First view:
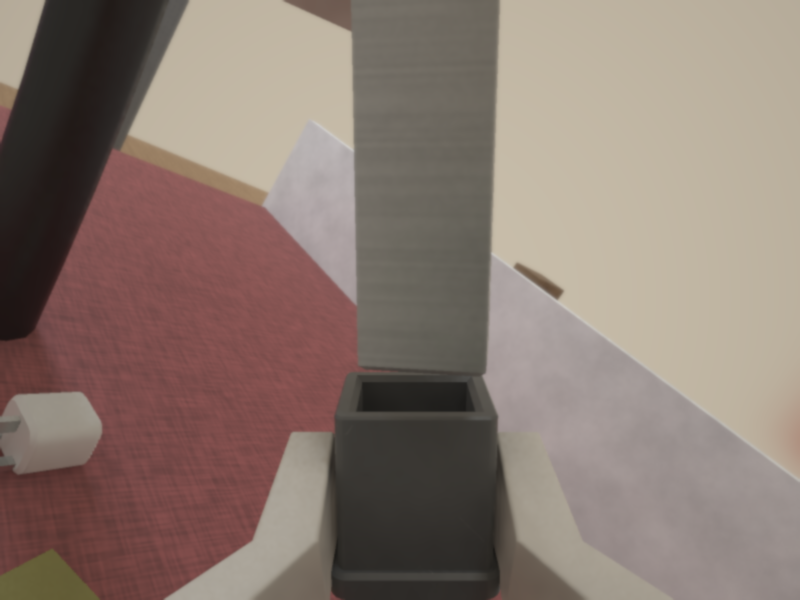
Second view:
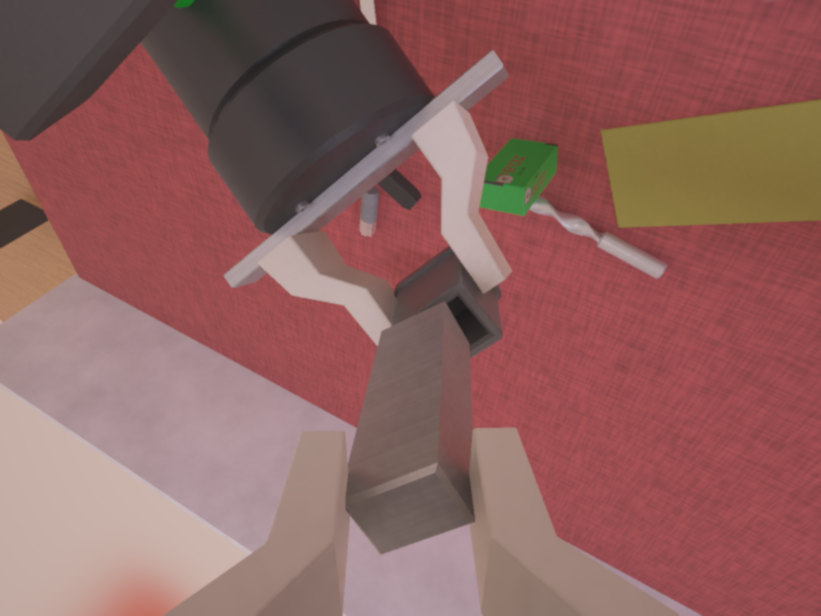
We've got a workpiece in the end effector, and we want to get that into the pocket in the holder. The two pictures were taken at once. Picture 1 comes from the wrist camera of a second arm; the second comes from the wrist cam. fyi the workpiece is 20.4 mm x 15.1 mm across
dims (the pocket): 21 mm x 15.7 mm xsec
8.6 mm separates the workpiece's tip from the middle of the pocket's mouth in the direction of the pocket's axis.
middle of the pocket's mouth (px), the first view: (415, 391)
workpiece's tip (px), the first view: (427, 360)
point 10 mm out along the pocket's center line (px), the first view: (415, 340)
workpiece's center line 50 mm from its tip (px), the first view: (429, 46)
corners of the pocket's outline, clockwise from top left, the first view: (362, 376), (466, 376), (476, 409), (355, 409)
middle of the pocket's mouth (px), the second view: (445, 334)
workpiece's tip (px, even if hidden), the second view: (425, 335)
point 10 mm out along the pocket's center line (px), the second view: (445, 351)
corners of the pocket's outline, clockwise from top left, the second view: (402, 335), (457, 297), (489, 334), (434, 370)
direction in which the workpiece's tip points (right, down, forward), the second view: [0.07, -0.43, 0.90]
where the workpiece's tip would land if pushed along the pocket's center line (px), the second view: (427, 322)
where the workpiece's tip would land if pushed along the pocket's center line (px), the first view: (426, 406)
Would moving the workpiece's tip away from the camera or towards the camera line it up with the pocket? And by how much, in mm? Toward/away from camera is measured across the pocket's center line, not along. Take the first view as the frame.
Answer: away, 7 mm
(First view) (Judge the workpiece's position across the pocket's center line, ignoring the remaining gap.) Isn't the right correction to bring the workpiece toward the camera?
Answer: No
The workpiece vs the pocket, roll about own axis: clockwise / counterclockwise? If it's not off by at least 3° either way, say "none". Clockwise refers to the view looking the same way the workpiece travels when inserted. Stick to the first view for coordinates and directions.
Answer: clockwise
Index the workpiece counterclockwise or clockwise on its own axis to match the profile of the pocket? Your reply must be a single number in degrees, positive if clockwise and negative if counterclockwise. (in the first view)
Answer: -10
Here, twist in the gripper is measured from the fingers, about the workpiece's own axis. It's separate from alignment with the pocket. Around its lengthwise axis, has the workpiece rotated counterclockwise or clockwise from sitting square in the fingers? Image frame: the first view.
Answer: counterclockwise
